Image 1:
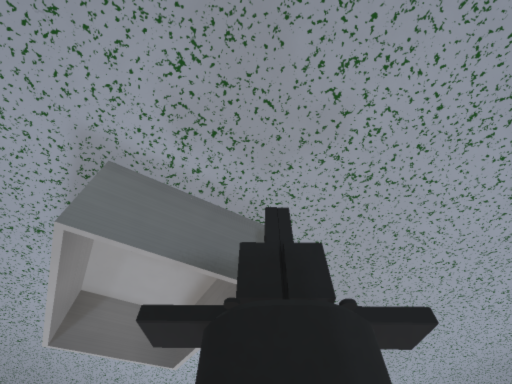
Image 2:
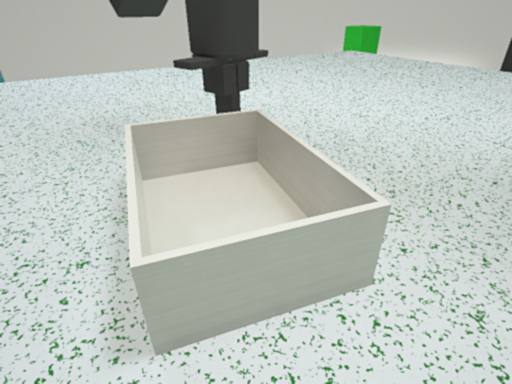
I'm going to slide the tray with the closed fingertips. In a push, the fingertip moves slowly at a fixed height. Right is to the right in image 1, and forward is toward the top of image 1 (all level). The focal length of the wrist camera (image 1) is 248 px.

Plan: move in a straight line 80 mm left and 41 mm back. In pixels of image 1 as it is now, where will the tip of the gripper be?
(144, 269)

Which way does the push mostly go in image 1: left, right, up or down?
left

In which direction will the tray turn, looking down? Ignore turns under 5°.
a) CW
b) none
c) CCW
c

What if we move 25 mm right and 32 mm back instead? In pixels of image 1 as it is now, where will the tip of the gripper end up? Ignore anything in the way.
(315, 260)

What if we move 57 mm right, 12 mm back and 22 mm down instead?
(364, 210)

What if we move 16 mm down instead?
(274, 202)

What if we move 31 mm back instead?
(273, 259)

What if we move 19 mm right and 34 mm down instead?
(302, 183)

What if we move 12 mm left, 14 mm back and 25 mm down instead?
(253, 210)

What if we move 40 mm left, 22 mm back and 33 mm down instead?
(213, 211)

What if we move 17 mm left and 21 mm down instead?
(244, 196)
